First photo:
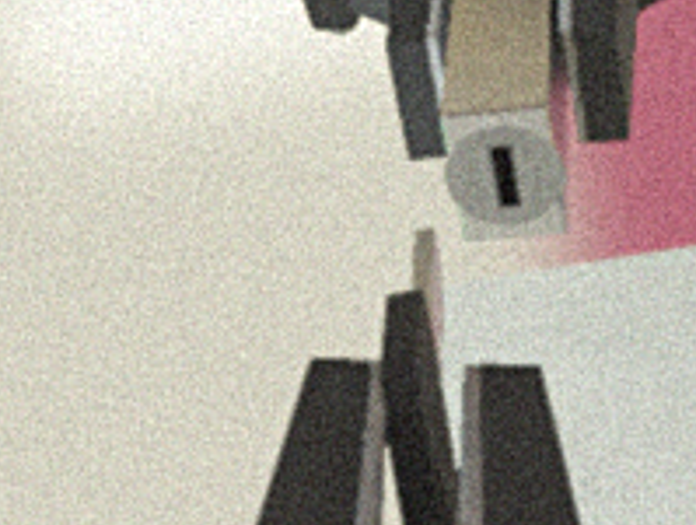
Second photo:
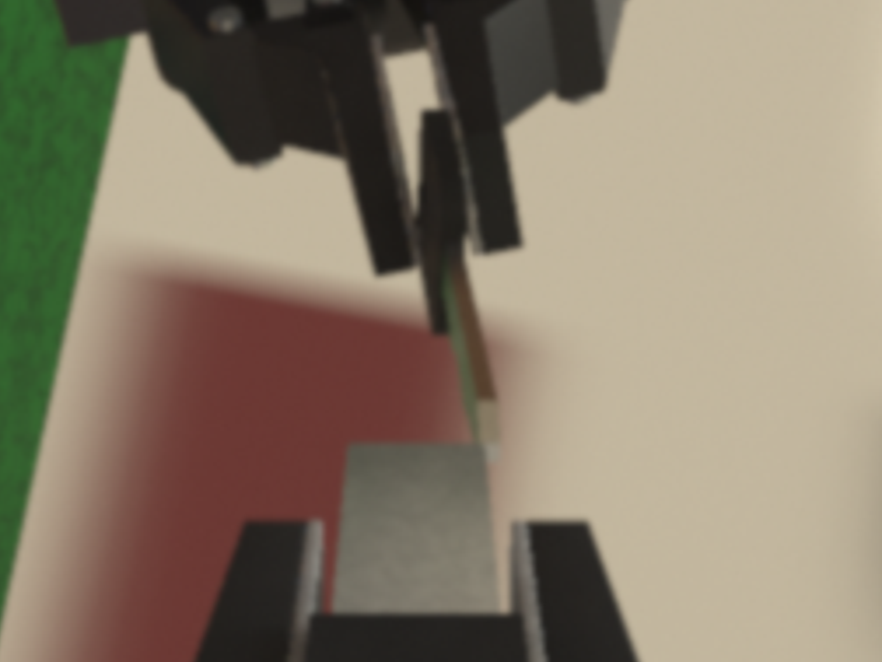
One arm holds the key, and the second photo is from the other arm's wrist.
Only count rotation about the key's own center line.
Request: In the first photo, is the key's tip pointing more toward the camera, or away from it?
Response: away
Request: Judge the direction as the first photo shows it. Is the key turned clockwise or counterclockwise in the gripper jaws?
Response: counterclockwise
